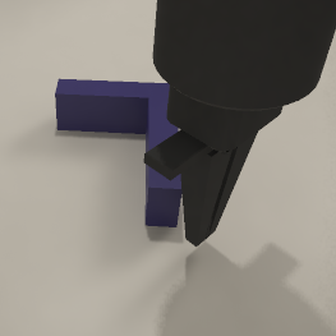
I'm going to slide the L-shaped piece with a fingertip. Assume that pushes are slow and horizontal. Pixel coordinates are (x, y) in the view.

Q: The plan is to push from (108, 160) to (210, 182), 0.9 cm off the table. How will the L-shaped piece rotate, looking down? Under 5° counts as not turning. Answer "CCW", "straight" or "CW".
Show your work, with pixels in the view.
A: In the view, it goes mostly right.
The center of mass is at (137, 131). Projected to the push's height, it's at (137, 139).
The push's line passes below the center of mass.
Pushing right, below the center of mass, turns it counterclockwise.
Answer: CCW
